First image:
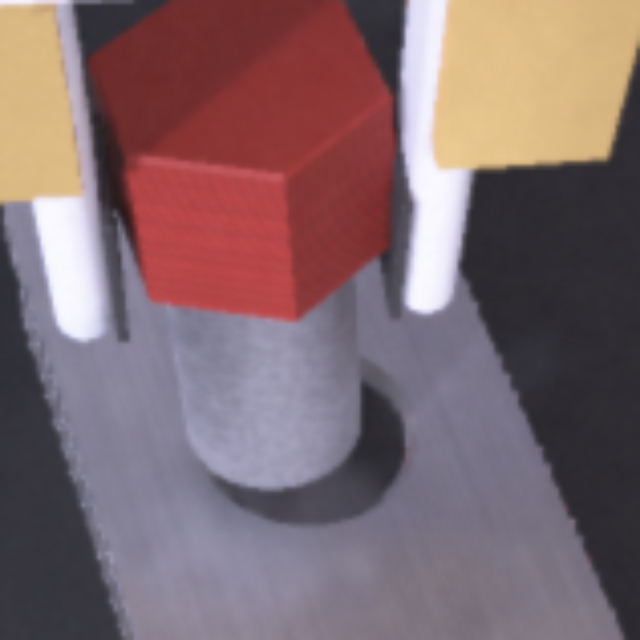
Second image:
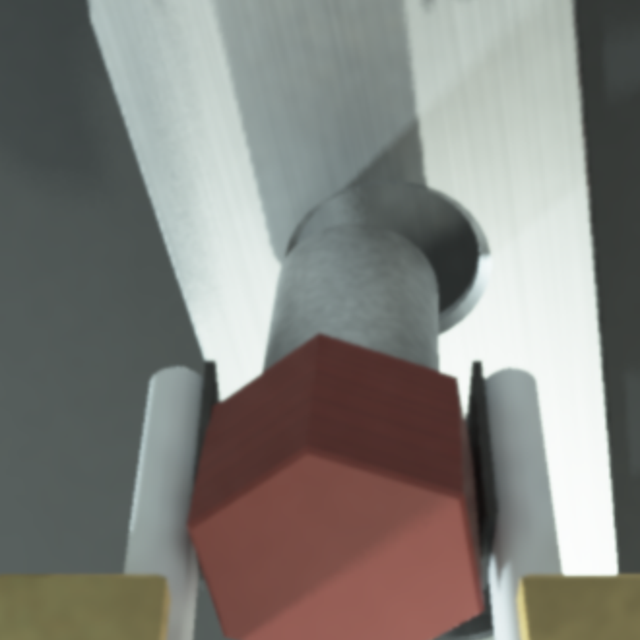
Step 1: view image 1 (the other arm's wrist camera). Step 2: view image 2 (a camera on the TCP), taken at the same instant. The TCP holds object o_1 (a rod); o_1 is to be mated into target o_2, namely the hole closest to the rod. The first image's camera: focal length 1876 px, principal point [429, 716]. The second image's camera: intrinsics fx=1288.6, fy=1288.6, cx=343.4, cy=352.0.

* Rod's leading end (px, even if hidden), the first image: [275, 431]
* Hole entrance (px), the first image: [307, 432]
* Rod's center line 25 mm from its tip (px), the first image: [259, 278]
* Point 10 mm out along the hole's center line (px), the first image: [307, 381]
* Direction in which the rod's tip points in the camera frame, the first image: [0.00, 0.53, 0.85]
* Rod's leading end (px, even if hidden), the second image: [357, 286]
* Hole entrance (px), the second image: [387, 268]
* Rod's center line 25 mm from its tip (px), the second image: [349, 403]
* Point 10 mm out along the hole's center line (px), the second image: [389, 317]
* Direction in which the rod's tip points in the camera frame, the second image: [0.04, -0.56, 0.83]
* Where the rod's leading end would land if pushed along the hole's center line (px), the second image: [357, 275]
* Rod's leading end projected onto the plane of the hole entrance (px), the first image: [275, 443]

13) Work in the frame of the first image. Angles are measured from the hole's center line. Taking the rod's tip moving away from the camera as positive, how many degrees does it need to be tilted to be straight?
5°

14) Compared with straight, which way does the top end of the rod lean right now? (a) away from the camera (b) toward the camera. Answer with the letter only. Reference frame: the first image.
a

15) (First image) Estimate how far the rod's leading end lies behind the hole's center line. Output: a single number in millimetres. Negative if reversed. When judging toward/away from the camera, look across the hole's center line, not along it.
-1.5

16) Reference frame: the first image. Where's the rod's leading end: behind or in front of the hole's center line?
In front

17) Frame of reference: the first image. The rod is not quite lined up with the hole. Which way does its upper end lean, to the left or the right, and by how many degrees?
To the left, 3°

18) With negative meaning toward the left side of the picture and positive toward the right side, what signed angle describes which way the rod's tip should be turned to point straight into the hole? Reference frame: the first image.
-3°

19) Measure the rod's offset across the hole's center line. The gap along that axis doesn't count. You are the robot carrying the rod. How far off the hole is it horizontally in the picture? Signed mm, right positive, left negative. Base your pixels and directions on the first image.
-3.8 mm

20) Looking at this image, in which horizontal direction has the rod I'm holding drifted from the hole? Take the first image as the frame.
To the left.

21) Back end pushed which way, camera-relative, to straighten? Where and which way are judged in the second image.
Away from the camera.

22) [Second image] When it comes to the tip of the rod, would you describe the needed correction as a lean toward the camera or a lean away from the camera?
Toward
